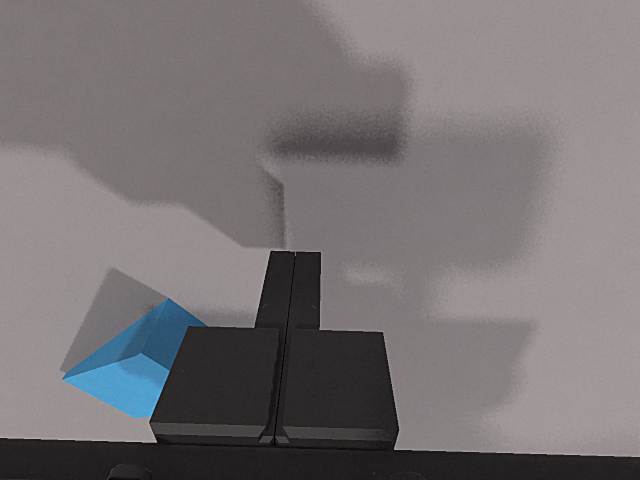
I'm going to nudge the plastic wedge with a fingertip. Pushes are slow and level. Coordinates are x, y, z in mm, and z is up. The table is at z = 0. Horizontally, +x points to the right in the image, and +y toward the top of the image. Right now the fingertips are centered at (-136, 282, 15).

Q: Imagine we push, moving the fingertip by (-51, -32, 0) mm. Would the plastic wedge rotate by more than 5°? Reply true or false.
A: true

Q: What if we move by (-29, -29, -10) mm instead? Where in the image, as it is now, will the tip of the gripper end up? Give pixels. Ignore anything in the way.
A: (208, 330)
